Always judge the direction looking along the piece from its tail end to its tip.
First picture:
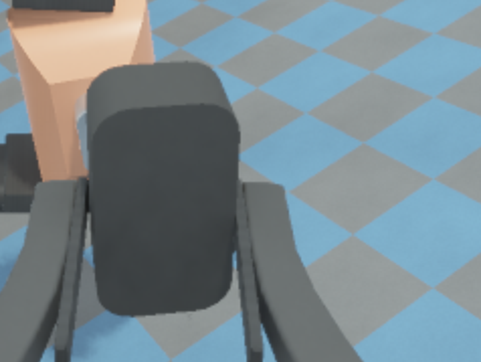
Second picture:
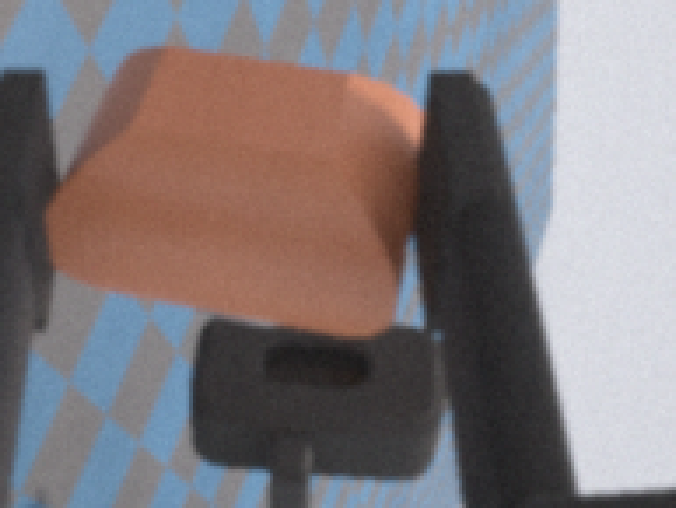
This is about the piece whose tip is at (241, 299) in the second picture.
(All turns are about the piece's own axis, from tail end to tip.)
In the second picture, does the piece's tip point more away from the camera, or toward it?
away
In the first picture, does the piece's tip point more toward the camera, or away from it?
toward
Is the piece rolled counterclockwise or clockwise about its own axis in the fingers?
clockwise
